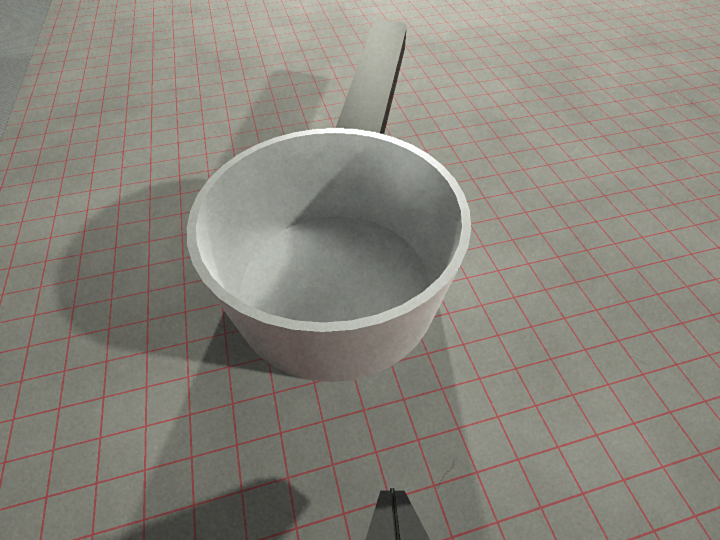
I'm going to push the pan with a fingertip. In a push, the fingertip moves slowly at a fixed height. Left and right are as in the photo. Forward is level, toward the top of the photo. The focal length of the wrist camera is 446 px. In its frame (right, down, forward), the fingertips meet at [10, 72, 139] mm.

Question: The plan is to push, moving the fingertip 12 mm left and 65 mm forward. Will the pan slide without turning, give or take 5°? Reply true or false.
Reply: true

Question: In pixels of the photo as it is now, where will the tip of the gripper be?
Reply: [355, 321]

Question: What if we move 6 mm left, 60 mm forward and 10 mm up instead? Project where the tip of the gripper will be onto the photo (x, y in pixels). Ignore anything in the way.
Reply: [371, 319]

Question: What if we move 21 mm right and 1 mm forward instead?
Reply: [459, 495]

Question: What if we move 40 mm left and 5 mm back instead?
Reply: [260, 518]

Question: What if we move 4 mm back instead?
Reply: [392, 513]
